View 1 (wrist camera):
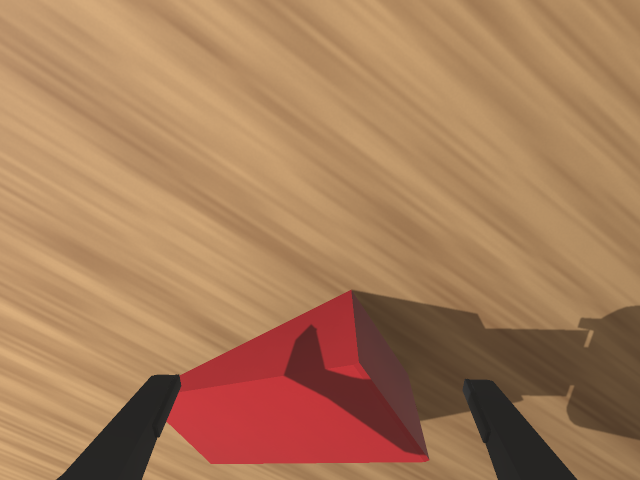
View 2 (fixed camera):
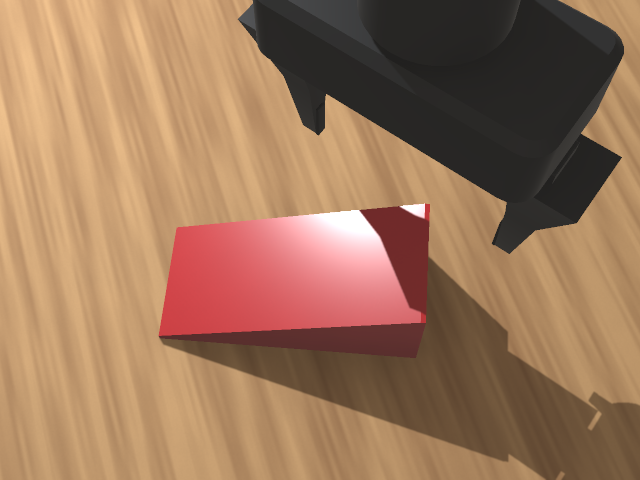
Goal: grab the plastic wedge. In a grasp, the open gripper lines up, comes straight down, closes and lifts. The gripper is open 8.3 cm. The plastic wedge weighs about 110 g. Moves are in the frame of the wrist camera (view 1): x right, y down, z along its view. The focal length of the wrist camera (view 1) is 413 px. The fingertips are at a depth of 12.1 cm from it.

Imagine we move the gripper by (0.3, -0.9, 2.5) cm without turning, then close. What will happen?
It slips out as the fingers close.

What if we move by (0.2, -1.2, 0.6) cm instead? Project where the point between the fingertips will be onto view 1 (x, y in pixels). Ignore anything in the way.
(327, 337)

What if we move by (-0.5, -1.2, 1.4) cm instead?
(307, 331)
